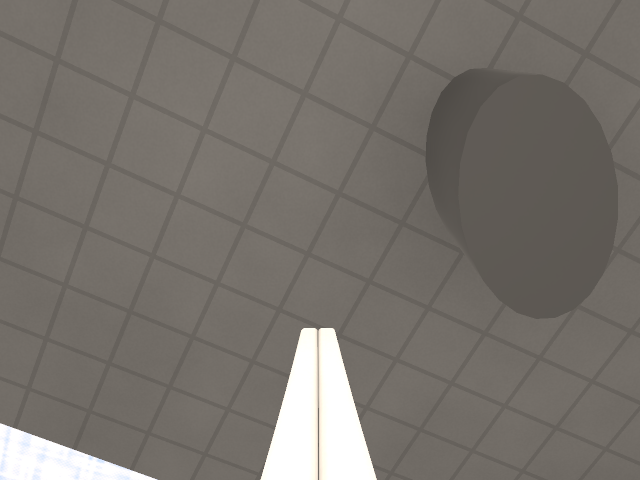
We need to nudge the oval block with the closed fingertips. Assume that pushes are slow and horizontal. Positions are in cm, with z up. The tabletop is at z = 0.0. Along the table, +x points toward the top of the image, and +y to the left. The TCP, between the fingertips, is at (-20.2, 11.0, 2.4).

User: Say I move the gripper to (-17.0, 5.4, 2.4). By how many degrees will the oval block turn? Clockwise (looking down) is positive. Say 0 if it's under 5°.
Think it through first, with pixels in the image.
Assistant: The push goes from (318, 341) to (531, 233).
In the image, it goes mostly right.
The center of mass is at (510, 186). Projected to the push's height, it's at (516, 190).
The push's line passes below the center of mass.
Pushing right, below the center of mass, turns it counterclockwise.
Answer: -32

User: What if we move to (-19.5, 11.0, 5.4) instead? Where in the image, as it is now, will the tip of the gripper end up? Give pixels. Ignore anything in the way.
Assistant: (318, 381)
